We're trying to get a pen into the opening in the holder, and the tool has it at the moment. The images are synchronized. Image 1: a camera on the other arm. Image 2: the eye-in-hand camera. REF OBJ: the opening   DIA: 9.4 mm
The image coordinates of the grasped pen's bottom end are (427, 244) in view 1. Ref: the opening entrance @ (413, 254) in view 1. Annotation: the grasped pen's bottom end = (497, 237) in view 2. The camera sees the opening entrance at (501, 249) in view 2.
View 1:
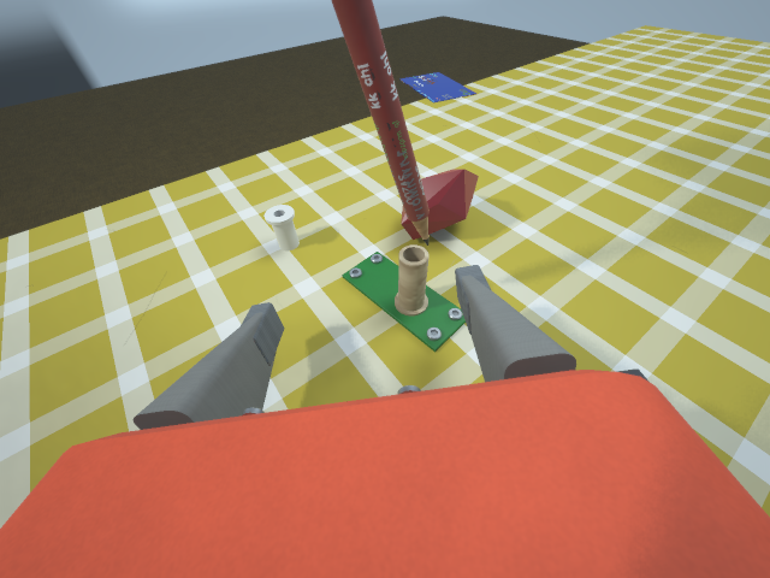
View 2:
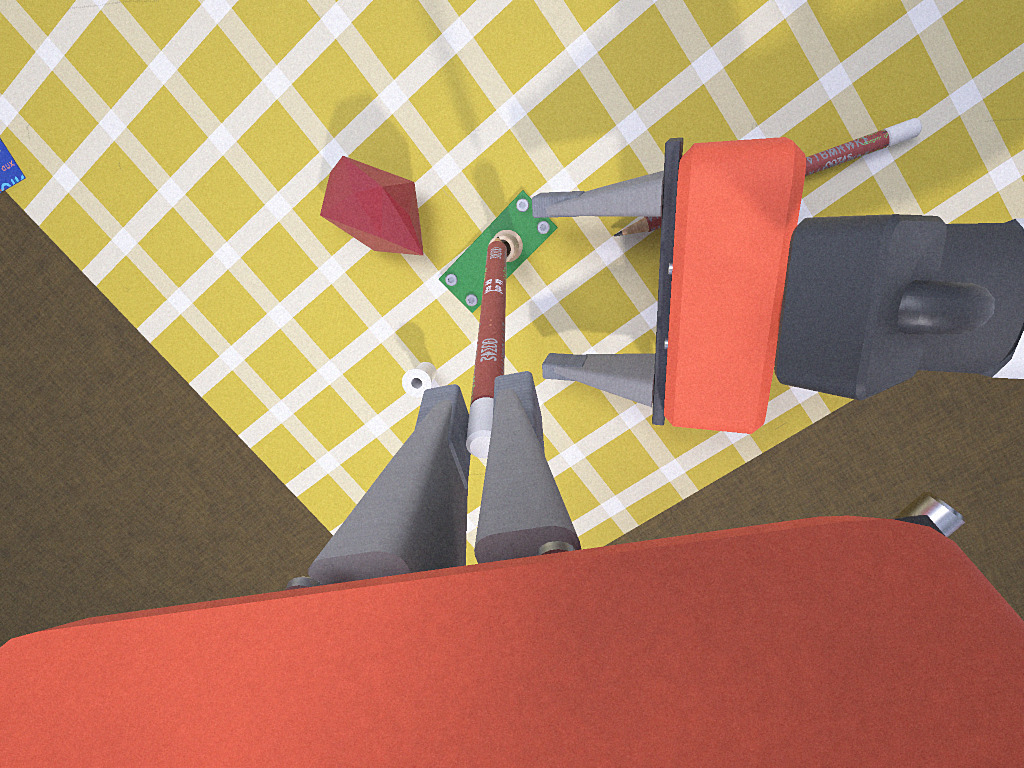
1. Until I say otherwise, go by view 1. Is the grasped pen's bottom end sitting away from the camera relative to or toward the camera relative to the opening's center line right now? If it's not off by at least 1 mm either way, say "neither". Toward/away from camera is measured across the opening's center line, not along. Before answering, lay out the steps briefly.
Leading end at (427, 244), opening at (413, 254)
Gap along the axis ≈ 4.4 mm
Pushed straight in, it lands at (427, 252)
Its miss has a component of 2.8 px away from the camera
Scale that way ≈ 1.6 px/mm
Offset = 2.8 / 1.6 = 1.7 mm
Final answer: Away
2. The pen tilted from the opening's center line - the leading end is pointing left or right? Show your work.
Leading end at (427, 244)
50 mm back along its center line: (392, 132)
If it were straight, that would be at (440, 118)
The difference has a component of 45.9 px left
At about 3.35 px/mm, that's 45.9 / 3.35 = 13.7 mm
Its back end leans asin(13.7 / 50) = 16° that way, so its leading end points right
Final answer: Right
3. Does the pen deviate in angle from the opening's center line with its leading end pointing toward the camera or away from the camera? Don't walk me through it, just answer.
Away
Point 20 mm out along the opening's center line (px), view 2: (496, 251)
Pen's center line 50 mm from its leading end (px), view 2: (495, 279)
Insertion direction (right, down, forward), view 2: [0.08, -0.30, 0.95]
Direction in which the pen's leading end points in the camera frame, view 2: [0.00, -0.56, 0.83]
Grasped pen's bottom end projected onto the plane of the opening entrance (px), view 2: (498, 237)
